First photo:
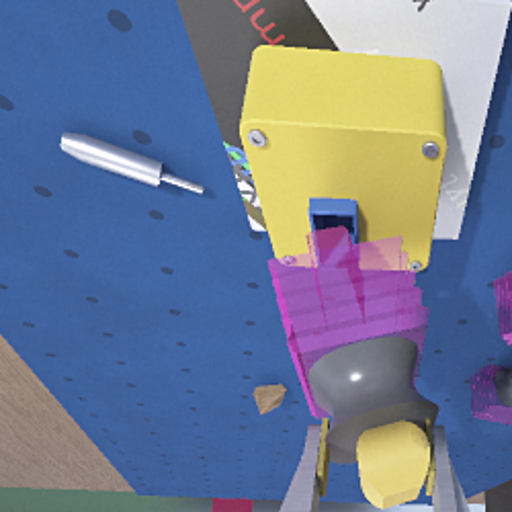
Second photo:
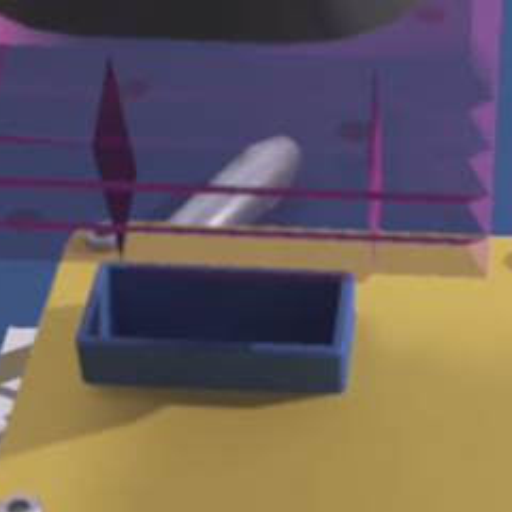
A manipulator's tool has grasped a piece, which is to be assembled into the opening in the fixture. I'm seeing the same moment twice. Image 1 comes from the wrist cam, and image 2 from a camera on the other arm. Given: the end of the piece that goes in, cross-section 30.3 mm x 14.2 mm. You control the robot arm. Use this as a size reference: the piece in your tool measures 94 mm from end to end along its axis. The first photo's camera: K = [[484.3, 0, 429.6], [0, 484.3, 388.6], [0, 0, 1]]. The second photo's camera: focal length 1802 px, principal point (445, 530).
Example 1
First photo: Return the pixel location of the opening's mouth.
(335, 243)
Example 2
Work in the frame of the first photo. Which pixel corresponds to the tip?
(328, 254)
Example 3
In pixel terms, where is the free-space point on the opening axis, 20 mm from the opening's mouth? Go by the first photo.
(333, 286)
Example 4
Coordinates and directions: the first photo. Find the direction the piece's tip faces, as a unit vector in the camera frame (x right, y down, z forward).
[-0.31, -0.89, 0.35]
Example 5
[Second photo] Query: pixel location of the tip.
(255, 237)
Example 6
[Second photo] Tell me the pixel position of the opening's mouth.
(217, 305)
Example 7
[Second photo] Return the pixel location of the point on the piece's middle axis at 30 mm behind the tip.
(229, 64)
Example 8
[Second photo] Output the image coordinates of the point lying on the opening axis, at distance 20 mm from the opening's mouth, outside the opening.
(204, 170)
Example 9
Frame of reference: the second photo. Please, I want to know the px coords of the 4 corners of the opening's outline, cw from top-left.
(107, 265), (343, 275), (333, 346), (86, 336)
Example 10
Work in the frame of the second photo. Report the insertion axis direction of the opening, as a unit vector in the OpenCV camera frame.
[-0.01, 0.71, 0.71]
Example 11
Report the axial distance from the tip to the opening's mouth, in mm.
9.4 mm
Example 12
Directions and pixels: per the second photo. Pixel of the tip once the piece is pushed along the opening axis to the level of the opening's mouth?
(260, 298)
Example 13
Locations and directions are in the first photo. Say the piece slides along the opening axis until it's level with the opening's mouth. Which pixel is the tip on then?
(330, 234)
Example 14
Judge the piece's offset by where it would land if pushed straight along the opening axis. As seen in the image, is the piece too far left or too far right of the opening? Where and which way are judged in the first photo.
Too far left
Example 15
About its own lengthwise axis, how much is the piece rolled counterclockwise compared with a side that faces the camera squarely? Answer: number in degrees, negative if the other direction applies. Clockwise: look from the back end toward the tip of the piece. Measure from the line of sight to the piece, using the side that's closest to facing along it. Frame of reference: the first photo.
-5.7
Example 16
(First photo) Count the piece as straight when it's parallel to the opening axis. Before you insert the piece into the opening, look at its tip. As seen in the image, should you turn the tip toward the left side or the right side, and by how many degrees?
The right side, 16.1 degrees
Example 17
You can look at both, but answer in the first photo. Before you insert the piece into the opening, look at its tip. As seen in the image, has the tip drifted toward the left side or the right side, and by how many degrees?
The left side, 16.1 degrees
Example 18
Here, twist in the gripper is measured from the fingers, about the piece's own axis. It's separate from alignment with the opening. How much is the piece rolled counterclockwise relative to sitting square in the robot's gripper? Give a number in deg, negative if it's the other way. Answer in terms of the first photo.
0.0
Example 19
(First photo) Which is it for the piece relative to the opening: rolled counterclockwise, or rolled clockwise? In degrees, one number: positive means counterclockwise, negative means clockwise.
0.0
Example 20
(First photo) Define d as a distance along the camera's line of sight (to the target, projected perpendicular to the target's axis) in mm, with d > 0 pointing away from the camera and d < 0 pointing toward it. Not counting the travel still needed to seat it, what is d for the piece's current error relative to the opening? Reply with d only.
-5.0
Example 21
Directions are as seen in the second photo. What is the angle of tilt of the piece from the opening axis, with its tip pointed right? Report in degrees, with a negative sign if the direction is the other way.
+3.0
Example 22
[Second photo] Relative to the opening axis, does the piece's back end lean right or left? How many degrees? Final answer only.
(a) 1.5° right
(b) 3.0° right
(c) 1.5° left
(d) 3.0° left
d
